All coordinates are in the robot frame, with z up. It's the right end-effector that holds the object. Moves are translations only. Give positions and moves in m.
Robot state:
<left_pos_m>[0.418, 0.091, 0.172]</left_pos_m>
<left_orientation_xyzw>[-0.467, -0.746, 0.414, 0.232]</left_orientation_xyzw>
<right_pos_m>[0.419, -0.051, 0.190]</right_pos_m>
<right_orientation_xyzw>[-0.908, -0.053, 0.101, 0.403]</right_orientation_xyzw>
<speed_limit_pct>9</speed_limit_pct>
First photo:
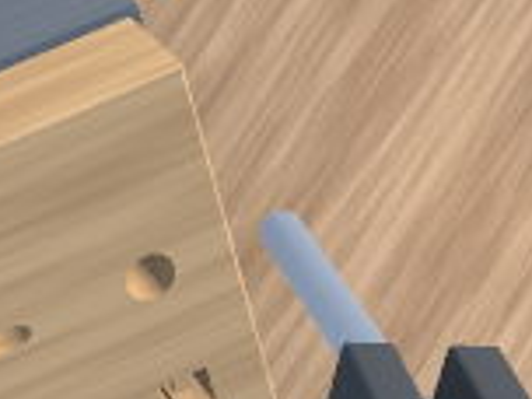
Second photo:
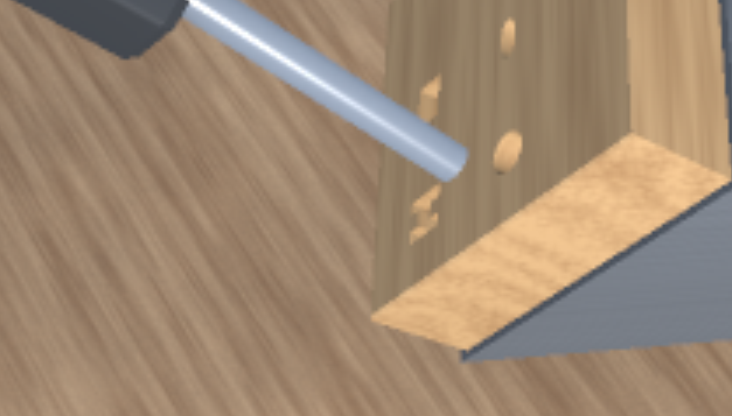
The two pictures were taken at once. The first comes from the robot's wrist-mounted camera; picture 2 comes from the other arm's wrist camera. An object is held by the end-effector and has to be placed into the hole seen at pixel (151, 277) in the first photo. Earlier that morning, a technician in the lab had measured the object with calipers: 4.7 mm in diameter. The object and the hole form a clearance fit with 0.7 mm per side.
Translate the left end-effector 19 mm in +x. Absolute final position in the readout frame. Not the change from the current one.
[0.437, 0.091, 0.172]
